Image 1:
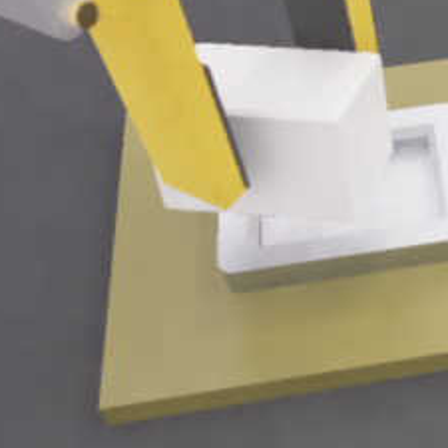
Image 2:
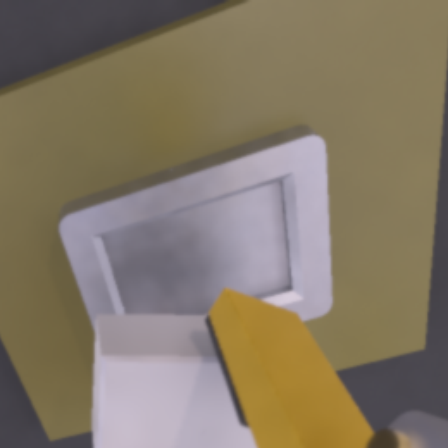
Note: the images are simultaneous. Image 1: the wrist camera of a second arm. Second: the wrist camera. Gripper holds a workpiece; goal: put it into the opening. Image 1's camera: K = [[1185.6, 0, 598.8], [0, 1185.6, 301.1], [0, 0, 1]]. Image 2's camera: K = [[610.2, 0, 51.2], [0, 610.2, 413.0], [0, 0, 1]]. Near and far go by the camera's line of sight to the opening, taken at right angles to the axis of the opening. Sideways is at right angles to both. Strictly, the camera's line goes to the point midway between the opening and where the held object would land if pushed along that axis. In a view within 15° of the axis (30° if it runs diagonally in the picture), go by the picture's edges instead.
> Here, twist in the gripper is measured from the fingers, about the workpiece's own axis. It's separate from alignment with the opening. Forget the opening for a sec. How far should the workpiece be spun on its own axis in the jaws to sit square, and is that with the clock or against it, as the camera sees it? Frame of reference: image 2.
21 degrees with the clock
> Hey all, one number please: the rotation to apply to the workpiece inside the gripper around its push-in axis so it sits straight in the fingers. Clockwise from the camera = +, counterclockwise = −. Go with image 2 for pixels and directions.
21°
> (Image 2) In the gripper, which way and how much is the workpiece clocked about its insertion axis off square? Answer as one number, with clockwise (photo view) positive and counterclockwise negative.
-21°
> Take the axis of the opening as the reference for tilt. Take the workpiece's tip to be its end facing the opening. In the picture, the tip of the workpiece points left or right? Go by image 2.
left
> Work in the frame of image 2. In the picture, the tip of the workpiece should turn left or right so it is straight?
right
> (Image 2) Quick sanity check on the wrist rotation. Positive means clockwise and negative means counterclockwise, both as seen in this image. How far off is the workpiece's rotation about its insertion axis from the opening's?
19°
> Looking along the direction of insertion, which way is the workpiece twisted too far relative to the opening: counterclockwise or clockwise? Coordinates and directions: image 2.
clockwise
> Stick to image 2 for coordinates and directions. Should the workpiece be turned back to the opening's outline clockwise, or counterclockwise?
counterclockwise
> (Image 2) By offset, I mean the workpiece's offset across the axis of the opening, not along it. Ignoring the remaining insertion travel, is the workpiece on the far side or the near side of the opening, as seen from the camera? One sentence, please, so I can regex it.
It is on the far side.
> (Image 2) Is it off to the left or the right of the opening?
left
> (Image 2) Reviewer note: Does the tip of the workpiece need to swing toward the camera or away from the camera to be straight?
The tip needs to swing 12° toward the camera.
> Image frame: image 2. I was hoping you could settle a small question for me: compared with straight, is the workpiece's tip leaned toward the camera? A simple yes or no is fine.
No
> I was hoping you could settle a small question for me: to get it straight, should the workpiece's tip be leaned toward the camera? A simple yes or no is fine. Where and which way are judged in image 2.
Yes
